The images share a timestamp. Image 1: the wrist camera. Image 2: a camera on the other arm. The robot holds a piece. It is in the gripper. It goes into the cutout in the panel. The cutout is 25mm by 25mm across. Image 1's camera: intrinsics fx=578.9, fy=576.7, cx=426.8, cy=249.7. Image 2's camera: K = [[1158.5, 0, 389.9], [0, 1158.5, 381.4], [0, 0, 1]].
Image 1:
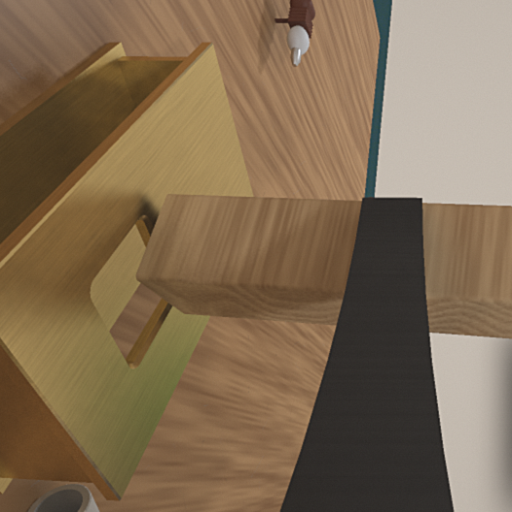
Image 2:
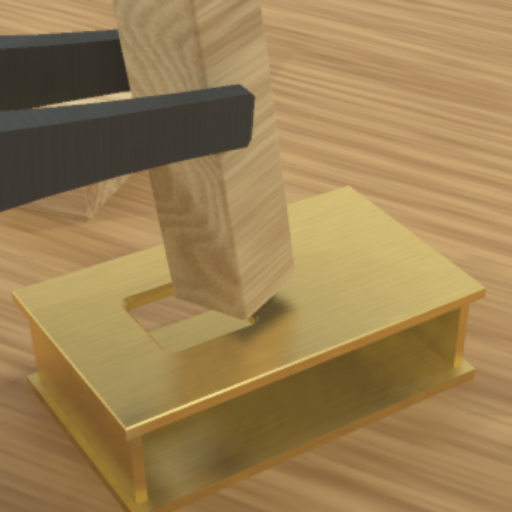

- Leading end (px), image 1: x=177, y=255
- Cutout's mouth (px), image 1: x=139, y=291
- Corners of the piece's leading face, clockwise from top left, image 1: x=168, y=191, x=212, y=237, x=186, y=315, x=134, y=278
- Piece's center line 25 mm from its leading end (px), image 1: x=271, y=261
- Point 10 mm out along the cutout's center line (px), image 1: x=181, y=292
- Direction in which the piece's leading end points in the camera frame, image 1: [-0.98, -0.05, 0.18]
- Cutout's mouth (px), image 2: x=189, y=310
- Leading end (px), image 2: x=235, y=284
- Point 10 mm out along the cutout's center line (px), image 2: x=187, y=277
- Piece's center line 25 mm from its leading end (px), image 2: x=221, y=200
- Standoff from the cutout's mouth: 3.3 mm
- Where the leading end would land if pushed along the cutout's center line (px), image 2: x=236, y=295
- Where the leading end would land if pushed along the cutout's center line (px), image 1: x=164, y=255

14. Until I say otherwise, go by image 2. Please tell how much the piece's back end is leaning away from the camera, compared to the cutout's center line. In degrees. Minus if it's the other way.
0.0

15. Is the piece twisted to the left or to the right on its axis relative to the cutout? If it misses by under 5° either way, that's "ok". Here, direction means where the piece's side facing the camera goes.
Right

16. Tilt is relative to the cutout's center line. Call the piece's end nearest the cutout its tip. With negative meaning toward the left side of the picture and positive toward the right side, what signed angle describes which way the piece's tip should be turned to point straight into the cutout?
-6.5°

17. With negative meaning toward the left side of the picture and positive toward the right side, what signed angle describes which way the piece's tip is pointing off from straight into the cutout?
+6.5°

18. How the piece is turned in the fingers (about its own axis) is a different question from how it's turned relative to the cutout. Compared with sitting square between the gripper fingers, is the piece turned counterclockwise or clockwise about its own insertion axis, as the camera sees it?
Counterclockwise

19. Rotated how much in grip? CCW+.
+24.3°

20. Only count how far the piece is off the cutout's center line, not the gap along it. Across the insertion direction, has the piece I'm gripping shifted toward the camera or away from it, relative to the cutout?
It has shifted away from the camera.

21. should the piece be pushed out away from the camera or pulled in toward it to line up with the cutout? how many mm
pulled in toward the camera, 5.9 mm
